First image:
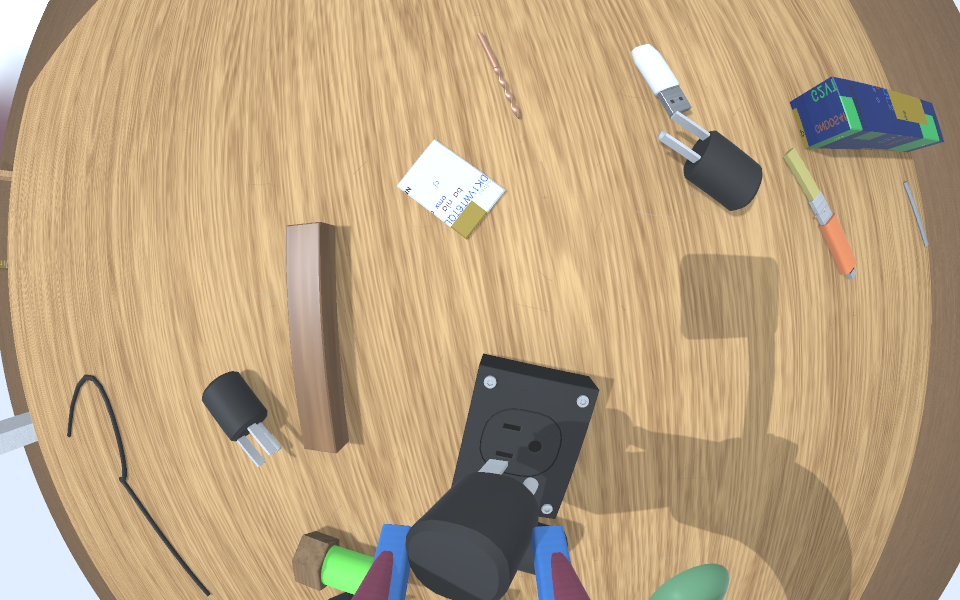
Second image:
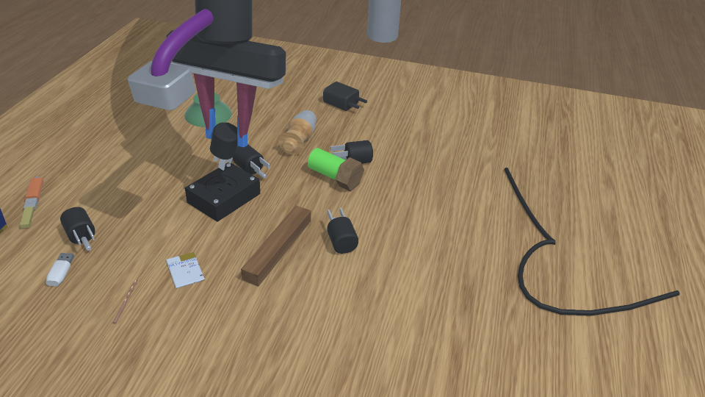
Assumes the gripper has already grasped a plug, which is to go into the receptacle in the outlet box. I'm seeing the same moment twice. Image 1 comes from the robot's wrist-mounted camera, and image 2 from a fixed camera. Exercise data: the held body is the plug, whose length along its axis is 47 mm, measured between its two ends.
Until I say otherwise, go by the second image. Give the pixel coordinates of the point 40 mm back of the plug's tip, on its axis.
(226, 135)
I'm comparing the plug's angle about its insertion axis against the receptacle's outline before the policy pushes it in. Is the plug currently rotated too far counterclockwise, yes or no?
Yes.
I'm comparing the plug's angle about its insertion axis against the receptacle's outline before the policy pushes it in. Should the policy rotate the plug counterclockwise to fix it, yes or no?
No.
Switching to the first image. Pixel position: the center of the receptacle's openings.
(520, 444)
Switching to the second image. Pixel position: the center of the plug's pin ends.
(220, 162)
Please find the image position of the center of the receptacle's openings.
(221, 184)
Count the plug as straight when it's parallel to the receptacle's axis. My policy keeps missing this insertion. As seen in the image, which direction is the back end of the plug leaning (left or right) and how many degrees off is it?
Right, 11 degrees
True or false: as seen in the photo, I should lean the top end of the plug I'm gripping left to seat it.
True
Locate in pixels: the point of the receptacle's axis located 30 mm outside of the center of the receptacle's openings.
(218, 161)
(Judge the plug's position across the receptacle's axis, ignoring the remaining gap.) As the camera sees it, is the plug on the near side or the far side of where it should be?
the near side
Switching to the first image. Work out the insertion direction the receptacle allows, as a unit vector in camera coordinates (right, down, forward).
[0.08, -0.07, 0.99]
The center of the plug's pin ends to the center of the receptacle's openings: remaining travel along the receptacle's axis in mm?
29.6 mm
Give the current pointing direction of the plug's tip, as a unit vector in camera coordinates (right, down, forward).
[0.37, -0.02, 0.93]
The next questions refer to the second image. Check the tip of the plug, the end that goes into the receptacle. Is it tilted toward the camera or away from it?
Away from it
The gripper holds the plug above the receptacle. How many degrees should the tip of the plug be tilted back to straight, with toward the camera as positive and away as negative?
+13°
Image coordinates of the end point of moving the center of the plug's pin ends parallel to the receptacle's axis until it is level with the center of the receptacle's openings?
(222, 185)
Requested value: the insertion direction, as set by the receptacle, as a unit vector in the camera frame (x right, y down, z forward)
[-0.05, 0.79, 0.62]
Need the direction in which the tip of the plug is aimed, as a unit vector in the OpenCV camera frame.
[-0.29, 0.64, 0.71]
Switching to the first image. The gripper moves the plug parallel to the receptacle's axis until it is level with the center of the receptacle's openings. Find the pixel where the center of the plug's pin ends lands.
(513, 442)
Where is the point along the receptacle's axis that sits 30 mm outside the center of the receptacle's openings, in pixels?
(522, 483)
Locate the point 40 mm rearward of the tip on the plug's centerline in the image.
(464, 552)
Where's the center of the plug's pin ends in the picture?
(514, 480)
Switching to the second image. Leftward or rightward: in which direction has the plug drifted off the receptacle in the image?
Rightward
